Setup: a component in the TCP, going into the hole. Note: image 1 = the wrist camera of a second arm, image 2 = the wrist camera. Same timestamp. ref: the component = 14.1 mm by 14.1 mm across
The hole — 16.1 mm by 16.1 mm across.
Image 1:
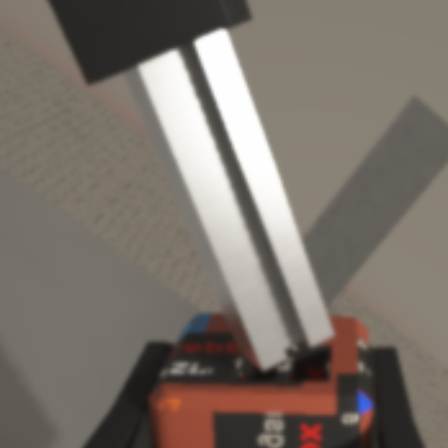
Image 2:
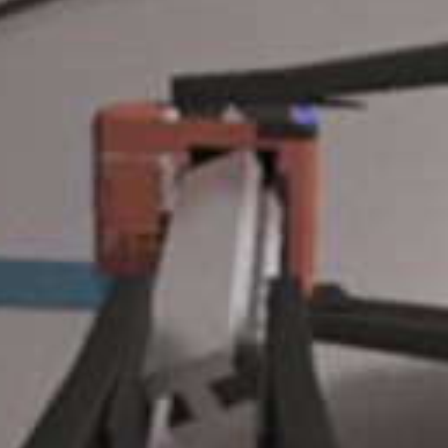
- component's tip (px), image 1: [286, 345]
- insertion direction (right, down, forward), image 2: [0.04, -0.27, 0.96]
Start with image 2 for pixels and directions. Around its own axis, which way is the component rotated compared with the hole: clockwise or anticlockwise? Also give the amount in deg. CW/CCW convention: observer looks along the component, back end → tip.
24.7° anticlockwise
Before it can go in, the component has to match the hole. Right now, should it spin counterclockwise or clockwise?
clockwise
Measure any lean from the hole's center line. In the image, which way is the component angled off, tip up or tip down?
Tip up
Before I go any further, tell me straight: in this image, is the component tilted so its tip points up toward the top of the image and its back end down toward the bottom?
Yes
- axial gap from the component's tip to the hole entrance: 3.2 mm
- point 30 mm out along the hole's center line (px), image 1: [283, 194]
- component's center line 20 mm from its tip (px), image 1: [245, 241]
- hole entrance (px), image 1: [283, 361]
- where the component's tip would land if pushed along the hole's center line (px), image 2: [232, 189]
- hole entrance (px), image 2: [232, 192]
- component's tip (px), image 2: [231, 191]
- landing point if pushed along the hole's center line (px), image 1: [286, 362]
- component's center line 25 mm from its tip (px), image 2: [222, 256]
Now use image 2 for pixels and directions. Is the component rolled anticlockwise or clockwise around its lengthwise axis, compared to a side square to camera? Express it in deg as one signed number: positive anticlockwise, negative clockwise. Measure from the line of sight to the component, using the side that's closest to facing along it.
32.5
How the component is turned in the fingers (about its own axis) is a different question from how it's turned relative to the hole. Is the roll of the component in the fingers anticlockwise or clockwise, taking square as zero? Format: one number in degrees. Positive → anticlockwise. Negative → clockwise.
24.7
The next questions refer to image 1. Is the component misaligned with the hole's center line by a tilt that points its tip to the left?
no
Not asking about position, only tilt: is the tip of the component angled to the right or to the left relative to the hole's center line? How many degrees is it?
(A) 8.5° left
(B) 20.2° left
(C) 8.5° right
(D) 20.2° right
D
